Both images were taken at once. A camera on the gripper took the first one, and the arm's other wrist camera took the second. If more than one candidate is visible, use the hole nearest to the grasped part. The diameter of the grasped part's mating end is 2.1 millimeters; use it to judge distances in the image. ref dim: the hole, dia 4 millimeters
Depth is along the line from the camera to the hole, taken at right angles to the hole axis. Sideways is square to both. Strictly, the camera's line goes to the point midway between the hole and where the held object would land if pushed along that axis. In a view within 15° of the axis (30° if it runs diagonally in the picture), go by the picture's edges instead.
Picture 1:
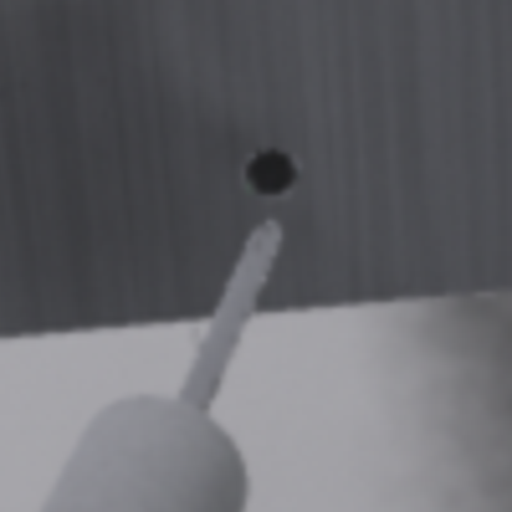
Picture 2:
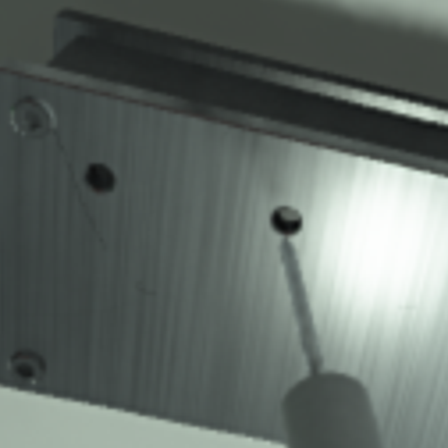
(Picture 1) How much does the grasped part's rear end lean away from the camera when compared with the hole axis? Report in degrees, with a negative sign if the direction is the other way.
-7
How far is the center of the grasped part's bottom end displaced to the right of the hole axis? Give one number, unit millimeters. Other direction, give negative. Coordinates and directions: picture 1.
-0.7
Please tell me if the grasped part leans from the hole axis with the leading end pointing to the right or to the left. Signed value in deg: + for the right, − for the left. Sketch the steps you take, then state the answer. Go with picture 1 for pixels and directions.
Leading end at [275, 221]
30 mm back along its center line: [186, 417]
If it were straight, that would be at [339, 444]
The difference has a component of 139.4 px to the left
At about 16.19 px/mm, that's 139.4 / 16.19 = 8.6 mm
Its rear end leans asin(8.6 / 30) = 17° that way, so its leading end points to the right
=> 17
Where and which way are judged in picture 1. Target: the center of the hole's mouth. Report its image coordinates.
[271, 174]
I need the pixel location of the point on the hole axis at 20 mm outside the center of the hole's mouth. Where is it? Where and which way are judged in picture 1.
[309, 301]
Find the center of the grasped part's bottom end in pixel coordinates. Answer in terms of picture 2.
[284, 236]
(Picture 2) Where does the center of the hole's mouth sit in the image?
[286, 221]
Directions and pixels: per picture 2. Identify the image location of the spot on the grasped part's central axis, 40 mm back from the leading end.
[330, 426]
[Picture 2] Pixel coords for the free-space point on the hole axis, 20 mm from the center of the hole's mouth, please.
[260, 287]
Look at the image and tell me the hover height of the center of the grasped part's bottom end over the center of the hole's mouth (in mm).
6.2 mm
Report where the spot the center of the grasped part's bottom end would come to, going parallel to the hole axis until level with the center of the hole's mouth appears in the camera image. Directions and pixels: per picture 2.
[291, 217]
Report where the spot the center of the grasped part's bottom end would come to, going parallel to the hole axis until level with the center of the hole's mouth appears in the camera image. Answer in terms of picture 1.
[264, 184]
